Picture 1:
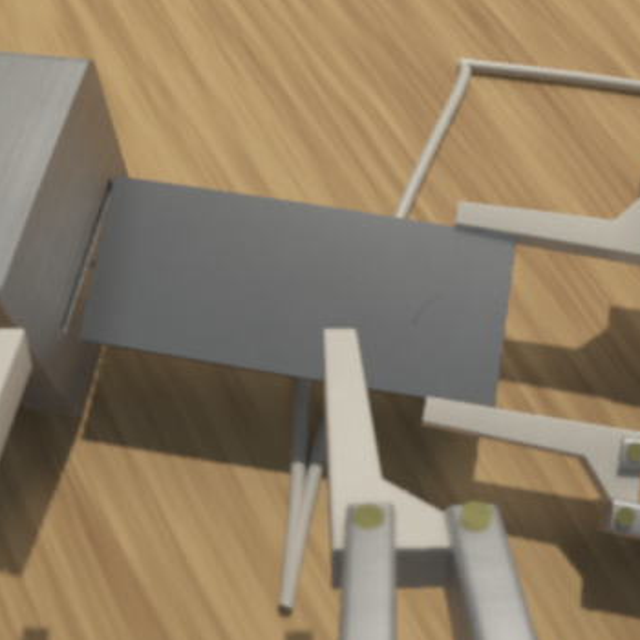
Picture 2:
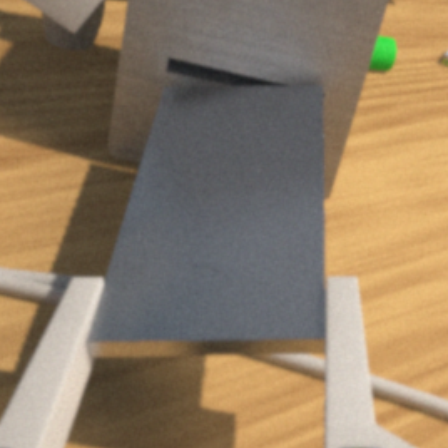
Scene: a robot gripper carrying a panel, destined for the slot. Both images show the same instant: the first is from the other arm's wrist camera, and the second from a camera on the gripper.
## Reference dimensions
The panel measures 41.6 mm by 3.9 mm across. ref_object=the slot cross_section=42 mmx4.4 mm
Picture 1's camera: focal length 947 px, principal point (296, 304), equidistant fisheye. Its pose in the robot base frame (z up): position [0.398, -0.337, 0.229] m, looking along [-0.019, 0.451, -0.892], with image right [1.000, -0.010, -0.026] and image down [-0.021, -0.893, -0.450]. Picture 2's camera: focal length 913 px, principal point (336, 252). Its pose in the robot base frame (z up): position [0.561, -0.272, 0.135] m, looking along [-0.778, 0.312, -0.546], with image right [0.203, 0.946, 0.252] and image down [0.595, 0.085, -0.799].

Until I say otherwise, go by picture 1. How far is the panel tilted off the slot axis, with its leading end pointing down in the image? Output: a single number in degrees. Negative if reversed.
0
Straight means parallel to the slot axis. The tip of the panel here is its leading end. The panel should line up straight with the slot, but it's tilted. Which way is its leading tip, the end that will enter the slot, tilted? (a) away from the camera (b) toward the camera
b
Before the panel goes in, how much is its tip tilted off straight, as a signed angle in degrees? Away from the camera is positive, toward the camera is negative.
-2°
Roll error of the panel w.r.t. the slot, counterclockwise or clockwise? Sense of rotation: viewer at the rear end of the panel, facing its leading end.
Counterclockwise
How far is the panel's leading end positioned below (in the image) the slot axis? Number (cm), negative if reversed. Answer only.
+0.08
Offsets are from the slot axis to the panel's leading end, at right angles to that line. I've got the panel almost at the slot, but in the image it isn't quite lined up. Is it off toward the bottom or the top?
bottom
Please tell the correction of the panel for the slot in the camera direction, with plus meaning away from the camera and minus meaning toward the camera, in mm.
-1.6 mm
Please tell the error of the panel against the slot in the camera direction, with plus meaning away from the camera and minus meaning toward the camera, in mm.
+1.6 mm
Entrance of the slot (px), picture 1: (87, 252)
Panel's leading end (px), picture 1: (97, 257)
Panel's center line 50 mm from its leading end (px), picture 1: (299, 289)
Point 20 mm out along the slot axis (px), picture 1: (165, 264)
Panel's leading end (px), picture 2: (244, 92)
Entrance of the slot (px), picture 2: (246, 83)
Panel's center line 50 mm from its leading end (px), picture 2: (229, 195)
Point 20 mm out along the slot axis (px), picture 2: (240, 116)
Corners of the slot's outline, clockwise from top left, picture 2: (168, 56), (325, 93), (321, 108), (165, 72)
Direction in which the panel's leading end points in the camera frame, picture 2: [-0.02, -0.59, 0.81]
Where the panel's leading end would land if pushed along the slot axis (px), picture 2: (244, 89)
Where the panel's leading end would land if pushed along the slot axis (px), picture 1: (89, 256)
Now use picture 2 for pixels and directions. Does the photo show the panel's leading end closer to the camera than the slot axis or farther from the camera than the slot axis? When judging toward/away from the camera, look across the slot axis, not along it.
Farther
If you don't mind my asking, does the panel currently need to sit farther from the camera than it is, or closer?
closer
